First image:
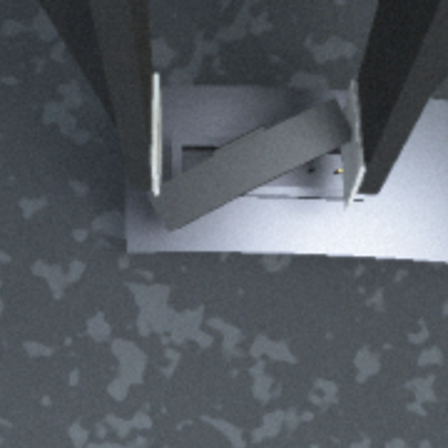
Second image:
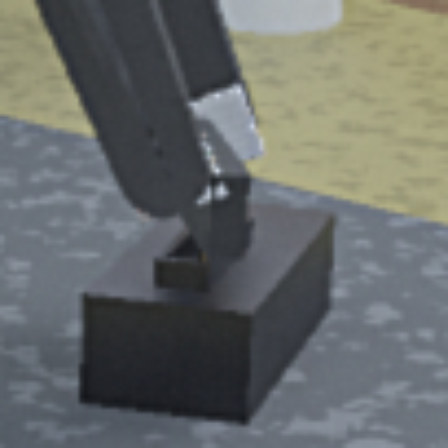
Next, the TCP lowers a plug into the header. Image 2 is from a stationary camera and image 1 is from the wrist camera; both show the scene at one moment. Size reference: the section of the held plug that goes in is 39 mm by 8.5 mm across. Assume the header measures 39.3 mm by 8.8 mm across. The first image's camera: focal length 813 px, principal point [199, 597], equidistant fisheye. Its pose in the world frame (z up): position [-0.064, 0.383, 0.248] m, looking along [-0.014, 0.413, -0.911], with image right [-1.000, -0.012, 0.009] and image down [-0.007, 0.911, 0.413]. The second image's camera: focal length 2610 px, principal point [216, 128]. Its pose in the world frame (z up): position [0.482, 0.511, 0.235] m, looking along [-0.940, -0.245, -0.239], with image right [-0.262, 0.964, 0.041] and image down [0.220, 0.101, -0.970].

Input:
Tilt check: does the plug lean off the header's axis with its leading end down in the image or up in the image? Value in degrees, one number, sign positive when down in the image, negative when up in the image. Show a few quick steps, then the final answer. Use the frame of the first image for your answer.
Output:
Leading end at [250, 169]
20 mm back along its center line: [251, 163]
If it were straight, that would be at [258, 159]
The difference has a component of 4.1 px down in the image
At about 5.05 px/mm, that's 4.1 / 5.05 = 0.8 mm
Its back end leans asin(0.8 / 20) = 2° that way, so its leading end points up in the image
=> -2
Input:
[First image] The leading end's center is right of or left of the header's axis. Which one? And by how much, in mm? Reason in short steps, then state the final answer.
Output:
Leading end at [250, 169], header at [273, 166]
Gap along the axis ≈ 3.2 mm
Pushed straight in, it lands at [249, 171]
Its miss has a component of 23.7 px left
Scale that way ≈ 4.63 px/mm
Offset = 23.7 / 4.63 = 5.1 mm
=> Left, 5.1 mm
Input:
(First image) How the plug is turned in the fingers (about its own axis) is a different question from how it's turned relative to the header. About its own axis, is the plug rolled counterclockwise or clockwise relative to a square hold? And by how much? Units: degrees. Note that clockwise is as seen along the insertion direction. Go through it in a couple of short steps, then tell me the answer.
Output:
Across its leading end, its midline runs from [170, 211] to [331, 130]
Square in the fingers, that would run from [158, 169] to [342, 172]
So it's rolled about 29° counterclockwise
=> Counterclockwise, 29°
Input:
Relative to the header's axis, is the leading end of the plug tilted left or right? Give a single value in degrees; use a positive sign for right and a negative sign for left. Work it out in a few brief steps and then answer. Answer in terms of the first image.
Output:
Leading end at [250, 169]
20 mm back along its center line: [251, 163]
If it were straight, that would be at [258, 159]
The difference has a component of 6.9 px left
At about 5.32 px/mm, that's 6.9 / 5.32 = 1.3 mm
Its back end leans asin(1.3 / 20) = 4° that way, so its leading end points right
=> 4
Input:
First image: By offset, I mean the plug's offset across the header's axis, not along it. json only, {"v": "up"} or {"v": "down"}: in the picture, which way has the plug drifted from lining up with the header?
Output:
{"v": "down"}
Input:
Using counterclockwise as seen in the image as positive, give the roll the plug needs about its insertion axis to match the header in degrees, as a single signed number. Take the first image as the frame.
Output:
-29
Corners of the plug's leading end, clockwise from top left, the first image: [160, 195], [322, 113], [341, 147], [179, 228]
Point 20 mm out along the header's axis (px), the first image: [283, 156]
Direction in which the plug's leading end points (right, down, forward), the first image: [0.06, -0.45, 0.89]
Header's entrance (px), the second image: [205, 236]
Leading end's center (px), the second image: [205, 229]
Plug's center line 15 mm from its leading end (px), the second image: [209, 166]
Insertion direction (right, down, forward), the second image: [-0.04, 0.97, 0.24]
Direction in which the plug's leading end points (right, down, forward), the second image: [-0.06, 0.95, 0.31]
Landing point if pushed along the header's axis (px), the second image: [204, 242]
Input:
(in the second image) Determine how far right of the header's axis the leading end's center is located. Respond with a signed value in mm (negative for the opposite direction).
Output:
-0.2
